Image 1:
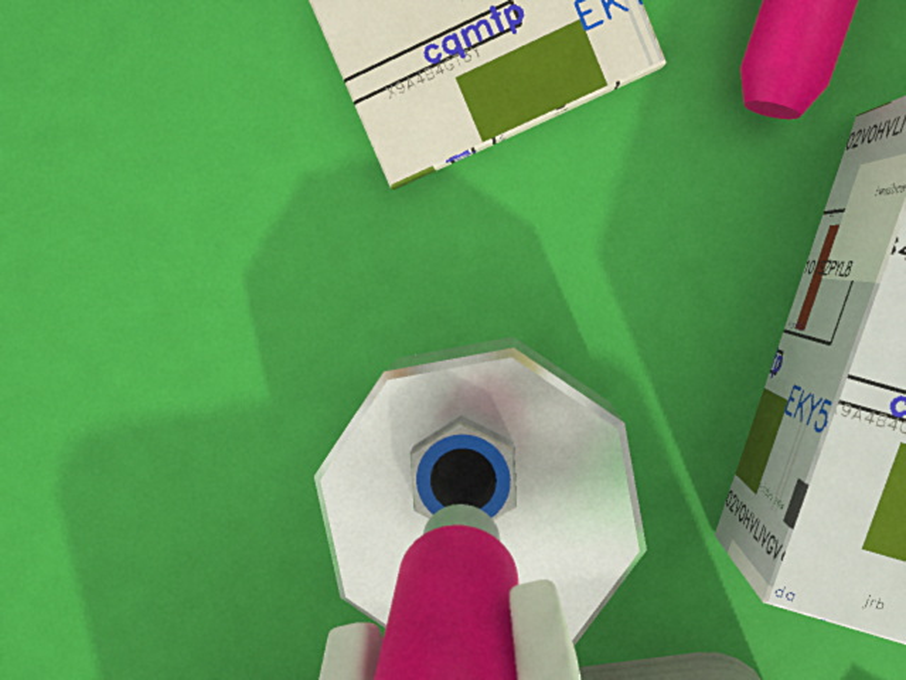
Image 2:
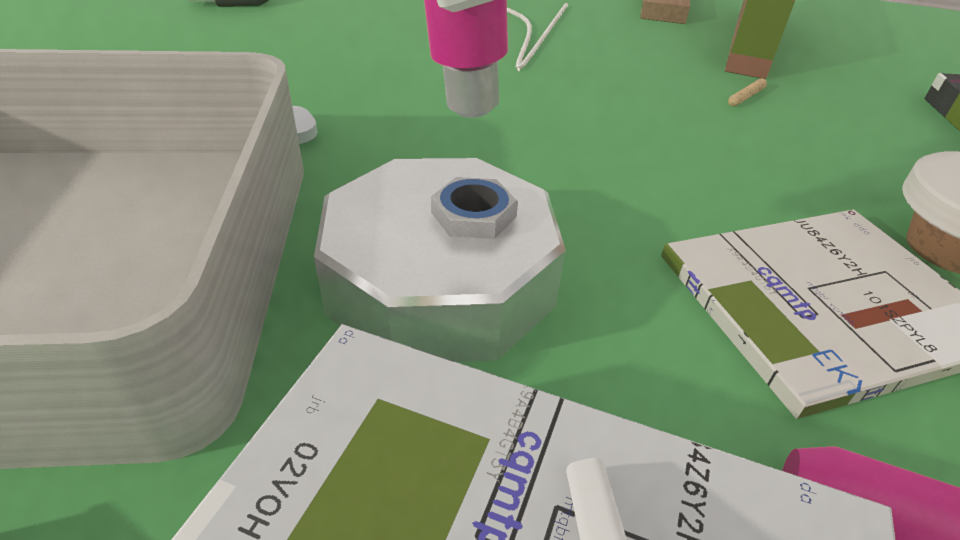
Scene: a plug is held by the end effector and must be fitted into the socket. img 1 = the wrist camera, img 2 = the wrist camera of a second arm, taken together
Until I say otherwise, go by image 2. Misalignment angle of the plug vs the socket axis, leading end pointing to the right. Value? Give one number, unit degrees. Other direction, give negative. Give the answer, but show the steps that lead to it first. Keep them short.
Leading end at (473, 108)
20 mm back along its center line: (467, 24)
If it were straight, that would be at (476, 23)
The difference has a component of 9.5 px to the left
At about 4.58 px/mm, that's 9.5 / 4.58 = 2.1 mm
Its tail end leans asin(2.1 / 20) = 6° that way, so its leading end points to the right
=> +6

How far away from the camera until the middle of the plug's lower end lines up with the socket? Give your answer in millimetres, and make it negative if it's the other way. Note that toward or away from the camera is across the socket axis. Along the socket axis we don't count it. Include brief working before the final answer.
Image 2: leading end at (473, 108), socket at (474, 197)
Image 1: leading end at (461, 535), socket at (463, 480)
Let g be the gap along the axis, d the offset away from image 2's camera, and s the offset to the right in image 2
s ≈ -1.1 mm
In image 2 it looks 21.2 mm out along the axis: 0.83 g + 0.56 d = 21.2
In image 1 it looks 1.5 mm across the axis (right is positive): -0.96 d - 0.28 s = 1.5
Solving: g = 26.4 mm, d = -1.2 mm
=> +1.2

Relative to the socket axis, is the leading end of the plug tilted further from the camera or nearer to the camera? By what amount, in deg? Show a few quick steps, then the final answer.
If it were straight, the plug would be seen about 64° from end-on
It's seen about 63° from end-on
Its tail end leans 64 - 63 = 1° nearer to the camera, so its leading end points further from the camera
=> 1° further
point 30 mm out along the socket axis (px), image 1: (451, 537)
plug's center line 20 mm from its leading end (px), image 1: (456, 603)
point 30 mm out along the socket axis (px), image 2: (479, 93)
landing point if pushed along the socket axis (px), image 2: (470, 200)
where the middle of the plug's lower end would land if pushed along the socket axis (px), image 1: (470, 485)

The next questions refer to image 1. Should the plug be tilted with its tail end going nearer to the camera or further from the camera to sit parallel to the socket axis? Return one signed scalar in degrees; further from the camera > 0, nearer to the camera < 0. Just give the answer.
-5

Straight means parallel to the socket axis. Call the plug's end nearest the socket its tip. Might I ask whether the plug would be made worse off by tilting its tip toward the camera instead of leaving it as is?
Yes
